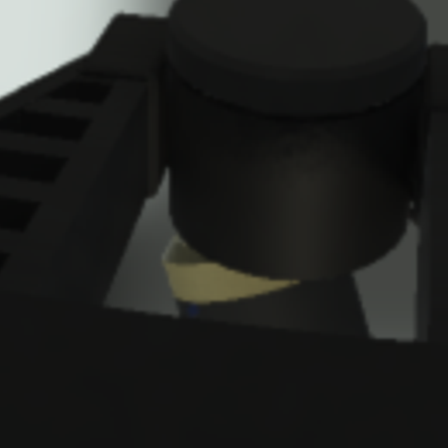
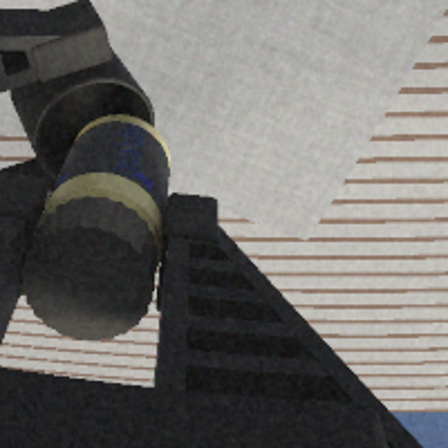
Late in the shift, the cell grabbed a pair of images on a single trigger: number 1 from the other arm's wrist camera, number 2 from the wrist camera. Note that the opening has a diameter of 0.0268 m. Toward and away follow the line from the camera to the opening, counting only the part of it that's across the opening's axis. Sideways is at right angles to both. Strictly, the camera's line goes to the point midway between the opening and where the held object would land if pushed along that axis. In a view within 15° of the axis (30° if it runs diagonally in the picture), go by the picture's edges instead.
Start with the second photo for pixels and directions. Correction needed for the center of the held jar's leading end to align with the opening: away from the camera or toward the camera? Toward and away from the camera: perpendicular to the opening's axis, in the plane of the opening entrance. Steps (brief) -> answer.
The second photo: leading end at (121, 159), opening at (96, 134)
The first photo: leading end at (245, 220), opening at (289, 210)
Let g be the gap along the axis, d the offset away from the second photo's camera, and s the offset to the right in the second photo
s ≈ 1.9 mm
In the second photo it looks 7.8 mm out along the axis: 0.6 g + 0.8 d - 0.01 s = 7.8
In the first photo it looks 1.6 mm out along the axis: 0.82 g - 0.17 d - 0.55 s = 1.6
Solving: g = 4.5 mm, d = 6.4 mm
=> toward
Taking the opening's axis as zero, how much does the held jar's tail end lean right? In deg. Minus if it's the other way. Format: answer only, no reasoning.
-16
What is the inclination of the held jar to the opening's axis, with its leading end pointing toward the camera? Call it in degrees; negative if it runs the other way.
-24
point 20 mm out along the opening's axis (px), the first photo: (284, 332)
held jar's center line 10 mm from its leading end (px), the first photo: (265, 292)
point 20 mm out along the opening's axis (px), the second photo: (125, 184)
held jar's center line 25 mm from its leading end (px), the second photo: (109, 203)
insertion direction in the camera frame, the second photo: [-0.37, -0.48, 0.80]
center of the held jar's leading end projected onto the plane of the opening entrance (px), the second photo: (114, 148)
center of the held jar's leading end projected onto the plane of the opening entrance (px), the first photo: (245, 190)
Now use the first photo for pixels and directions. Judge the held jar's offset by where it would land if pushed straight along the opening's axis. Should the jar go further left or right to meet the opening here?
right
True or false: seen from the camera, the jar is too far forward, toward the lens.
False
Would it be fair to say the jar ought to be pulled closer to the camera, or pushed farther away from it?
pulled
